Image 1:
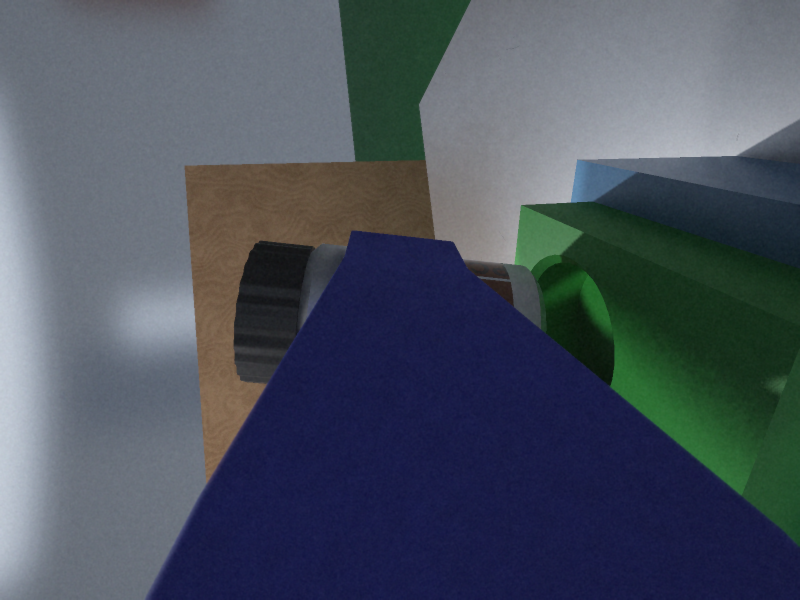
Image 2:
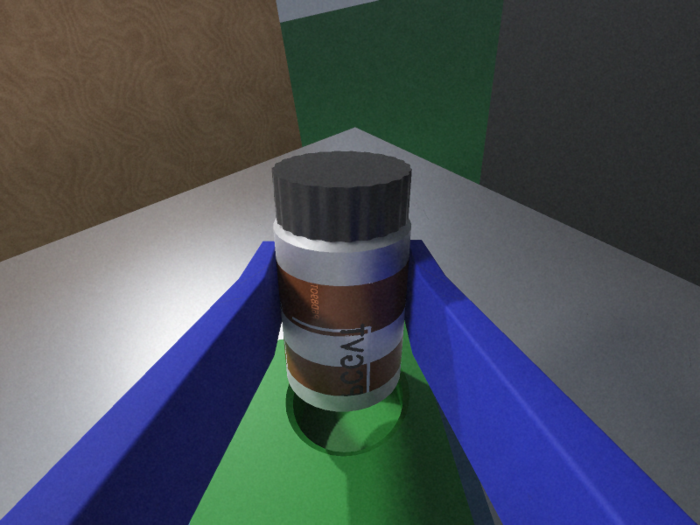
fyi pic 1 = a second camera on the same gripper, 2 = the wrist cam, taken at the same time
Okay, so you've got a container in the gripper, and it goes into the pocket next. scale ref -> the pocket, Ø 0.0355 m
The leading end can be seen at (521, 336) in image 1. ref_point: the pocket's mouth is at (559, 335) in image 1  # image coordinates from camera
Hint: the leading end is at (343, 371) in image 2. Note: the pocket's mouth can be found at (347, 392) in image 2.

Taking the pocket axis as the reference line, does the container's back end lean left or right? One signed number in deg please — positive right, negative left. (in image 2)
7
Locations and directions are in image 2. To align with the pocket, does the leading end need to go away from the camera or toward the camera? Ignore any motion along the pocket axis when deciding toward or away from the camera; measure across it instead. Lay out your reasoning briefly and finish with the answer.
Image 2: leading end at (343, 371), pocket at (347, 392)
Image 1: leading end at (521, 336), pocket at (559, 335)
Let g be the gap along the axis, d the offset away from image 2's camera, and s the offset to the right in image 2
s ≈ 0.2 mm
In image 2 it looks 6.2 mm out along the axis: 0.52 g + 0.85 d = 6.2
In image 1 it looks 8.7 mm out along the axis: 0.85 g + 0.46 d - 0.25 s = 8.7
Solving: g = 9.5 mm, d = 1.5 mm
Answer: toward
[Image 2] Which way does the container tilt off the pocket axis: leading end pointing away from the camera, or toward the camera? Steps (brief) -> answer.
If it were straight, the container would be seen about 34° from end-on
It's seen about 47° from end-on
Its back end leans 47 - 34 = 13° away from the camera, so its leading end points toward the camera
Answer: toward
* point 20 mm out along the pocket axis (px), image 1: (483, 344)
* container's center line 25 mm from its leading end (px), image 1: (419, 326)
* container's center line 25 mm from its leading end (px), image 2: (343, 303)
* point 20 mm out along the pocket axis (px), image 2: (340, 354)
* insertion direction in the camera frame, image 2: [0.09, 0.76, 0.64]
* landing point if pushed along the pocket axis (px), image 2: (346, 388)
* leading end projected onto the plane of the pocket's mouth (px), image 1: (555, 332)
